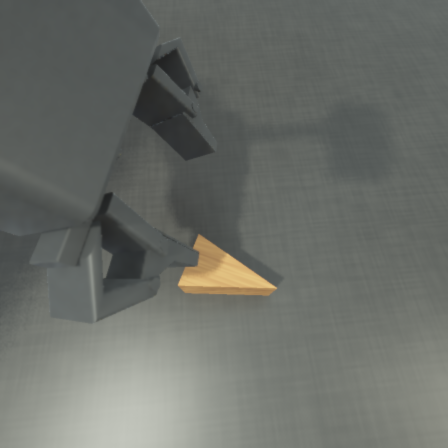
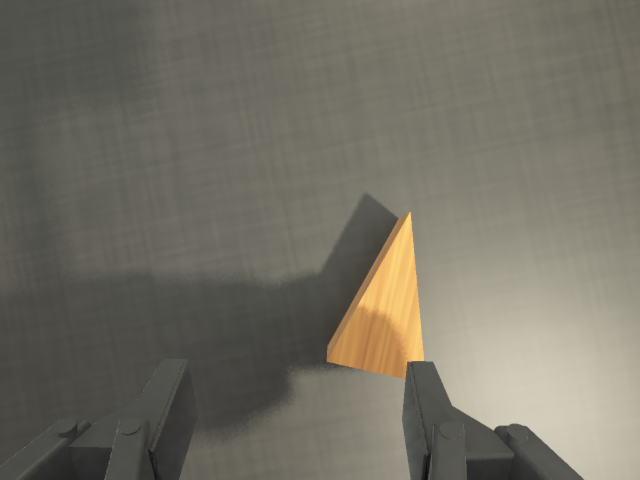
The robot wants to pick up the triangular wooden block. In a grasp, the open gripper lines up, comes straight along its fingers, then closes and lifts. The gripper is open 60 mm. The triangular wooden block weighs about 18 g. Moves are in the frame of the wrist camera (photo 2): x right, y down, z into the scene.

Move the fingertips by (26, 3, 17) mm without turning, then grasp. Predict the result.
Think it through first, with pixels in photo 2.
Open fingertips: (288, 382) and (478, 385)
Their height above the table: 44 mm
Way in: clear.
Between the pads: nothing. They close 10 mm short of it.
Answer: The fingers miss it, and close on air.

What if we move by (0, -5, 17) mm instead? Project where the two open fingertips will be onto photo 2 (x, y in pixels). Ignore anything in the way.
(206, 358) and (395, 360)

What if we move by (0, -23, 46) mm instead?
(223, 292) and (383, 293)
